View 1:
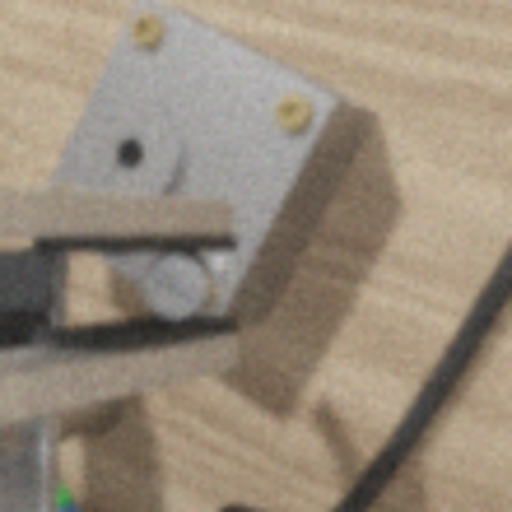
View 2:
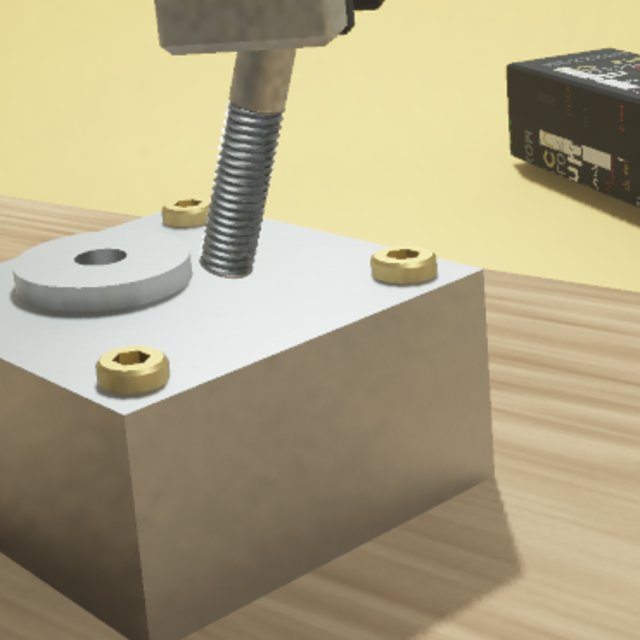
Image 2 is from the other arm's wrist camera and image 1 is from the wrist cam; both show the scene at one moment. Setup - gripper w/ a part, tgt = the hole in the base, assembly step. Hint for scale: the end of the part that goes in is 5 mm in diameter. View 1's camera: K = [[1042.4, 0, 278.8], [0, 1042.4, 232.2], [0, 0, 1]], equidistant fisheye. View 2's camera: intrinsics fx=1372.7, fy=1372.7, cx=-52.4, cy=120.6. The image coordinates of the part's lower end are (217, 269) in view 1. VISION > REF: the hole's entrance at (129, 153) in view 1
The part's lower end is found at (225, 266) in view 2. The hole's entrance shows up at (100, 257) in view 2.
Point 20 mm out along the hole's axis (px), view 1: (66, 145)
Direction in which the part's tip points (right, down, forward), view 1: [0.13, -0.04, 0.99]
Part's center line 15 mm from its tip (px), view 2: (254, 112)
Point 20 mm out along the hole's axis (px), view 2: (80, 81)
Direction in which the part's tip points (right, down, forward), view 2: [-0.10, 0.93, 0.36]
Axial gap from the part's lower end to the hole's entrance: 6.8 mm
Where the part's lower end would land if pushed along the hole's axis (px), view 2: (232, 337)
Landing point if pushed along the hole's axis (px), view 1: (235, 267)

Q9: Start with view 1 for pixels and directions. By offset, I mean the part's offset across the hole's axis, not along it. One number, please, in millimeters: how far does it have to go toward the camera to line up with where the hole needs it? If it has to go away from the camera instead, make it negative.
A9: -22.3 mm

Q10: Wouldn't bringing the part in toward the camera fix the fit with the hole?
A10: No

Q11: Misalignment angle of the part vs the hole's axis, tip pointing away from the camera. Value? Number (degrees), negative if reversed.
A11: 16

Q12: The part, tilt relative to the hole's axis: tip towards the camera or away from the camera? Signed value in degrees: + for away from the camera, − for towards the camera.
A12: 16

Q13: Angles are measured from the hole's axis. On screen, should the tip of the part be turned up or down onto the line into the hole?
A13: down

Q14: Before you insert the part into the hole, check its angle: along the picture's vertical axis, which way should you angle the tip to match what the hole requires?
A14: Down

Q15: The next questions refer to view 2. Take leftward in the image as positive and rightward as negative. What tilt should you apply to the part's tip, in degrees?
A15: -14°

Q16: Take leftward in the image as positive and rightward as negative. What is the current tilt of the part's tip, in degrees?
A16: 14°
